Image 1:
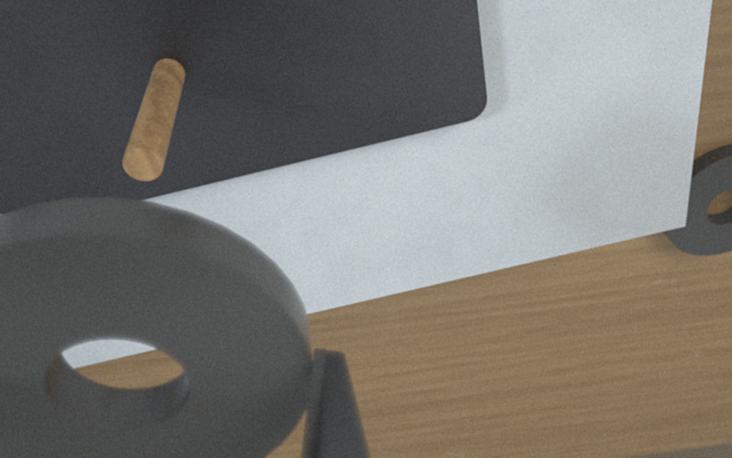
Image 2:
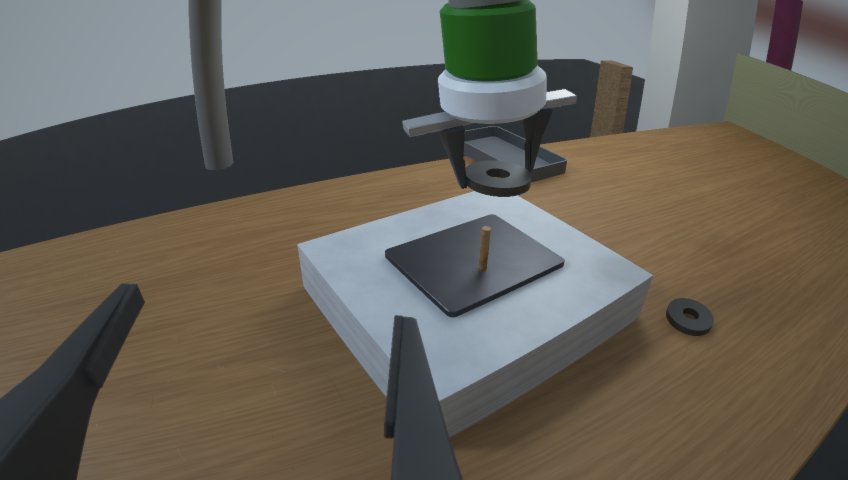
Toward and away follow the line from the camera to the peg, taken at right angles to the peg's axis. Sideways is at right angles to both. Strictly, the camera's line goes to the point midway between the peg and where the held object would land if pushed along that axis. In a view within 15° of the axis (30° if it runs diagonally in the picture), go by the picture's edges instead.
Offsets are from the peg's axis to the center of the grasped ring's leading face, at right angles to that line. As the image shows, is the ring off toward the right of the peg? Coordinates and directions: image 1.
Yes
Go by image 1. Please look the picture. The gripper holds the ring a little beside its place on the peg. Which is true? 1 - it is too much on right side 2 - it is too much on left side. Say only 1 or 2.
1
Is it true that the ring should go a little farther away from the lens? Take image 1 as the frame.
No
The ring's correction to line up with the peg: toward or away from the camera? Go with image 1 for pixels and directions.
Toward
